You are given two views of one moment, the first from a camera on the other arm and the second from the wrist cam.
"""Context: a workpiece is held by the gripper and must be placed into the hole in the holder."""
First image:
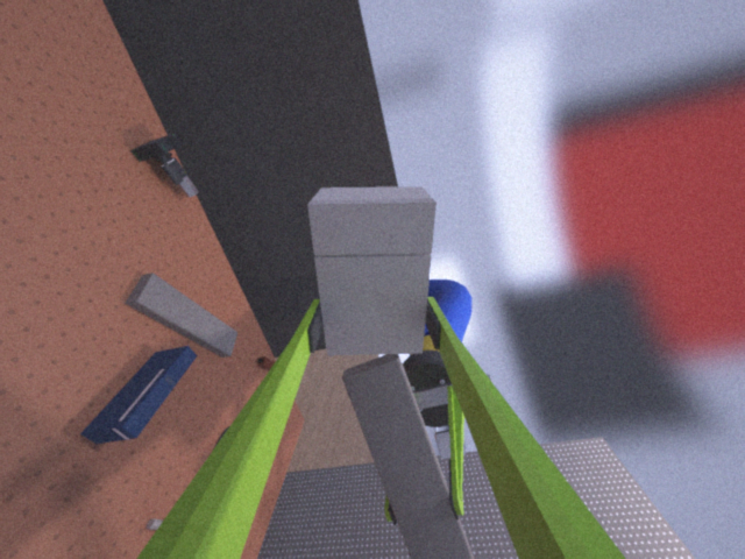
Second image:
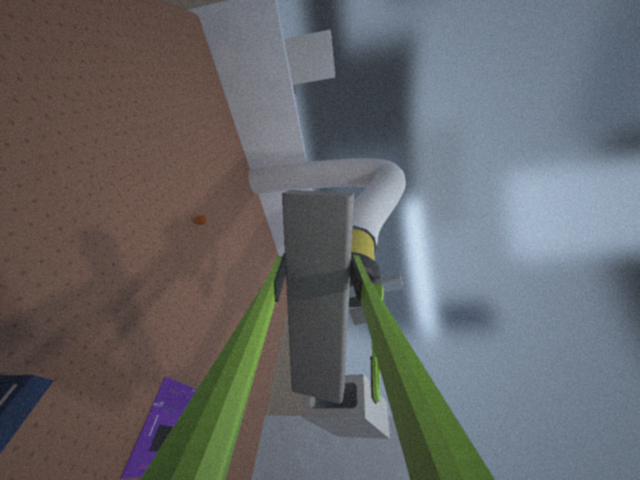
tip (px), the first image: (370, 364)
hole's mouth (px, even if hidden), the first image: (374, 337)
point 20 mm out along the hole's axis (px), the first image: (375, 362)
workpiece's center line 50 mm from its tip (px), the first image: (397, 436)
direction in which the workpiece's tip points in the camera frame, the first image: [-0.35, -0.94, -0.05]
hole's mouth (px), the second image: (333, 395)
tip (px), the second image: (318, 388)
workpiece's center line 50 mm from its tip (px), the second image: (318, 332)
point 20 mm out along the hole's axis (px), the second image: (323, 387)
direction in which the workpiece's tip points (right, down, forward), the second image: [-0.01, 0.95, 0.32]
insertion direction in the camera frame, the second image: [0.38, 0.70, 0.60]
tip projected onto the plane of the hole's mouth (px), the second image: (329, 397)
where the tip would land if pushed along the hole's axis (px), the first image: (369, 336)

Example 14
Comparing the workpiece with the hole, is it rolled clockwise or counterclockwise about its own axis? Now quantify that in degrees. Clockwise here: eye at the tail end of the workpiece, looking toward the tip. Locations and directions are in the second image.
clockwise, 5 degrees

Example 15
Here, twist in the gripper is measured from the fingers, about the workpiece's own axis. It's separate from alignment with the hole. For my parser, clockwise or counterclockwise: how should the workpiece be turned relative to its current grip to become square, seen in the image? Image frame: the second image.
counterclockwise

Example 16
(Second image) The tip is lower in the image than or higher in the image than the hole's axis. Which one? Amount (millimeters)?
lower, 0.8 mm

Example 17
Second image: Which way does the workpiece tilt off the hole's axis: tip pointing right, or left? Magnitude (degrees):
left, 21 degrees

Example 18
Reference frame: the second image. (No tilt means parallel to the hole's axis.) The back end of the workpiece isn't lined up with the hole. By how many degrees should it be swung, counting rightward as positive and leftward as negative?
-21°

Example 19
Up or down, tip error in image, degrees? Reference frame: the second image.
Down 22°

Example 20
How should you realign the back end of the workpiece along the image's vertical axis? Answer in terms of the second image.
Tilt it down

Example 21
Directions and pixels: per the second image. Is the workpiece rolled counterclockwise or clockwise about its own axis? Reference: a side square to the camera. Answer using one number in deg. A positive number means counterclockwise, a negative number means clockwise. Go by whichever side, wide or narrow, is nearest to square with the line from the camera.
-15

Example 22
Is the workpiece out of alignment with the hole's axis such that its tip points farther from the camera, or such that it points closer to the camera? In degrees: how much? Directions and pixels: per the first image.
farther, 25 degrees
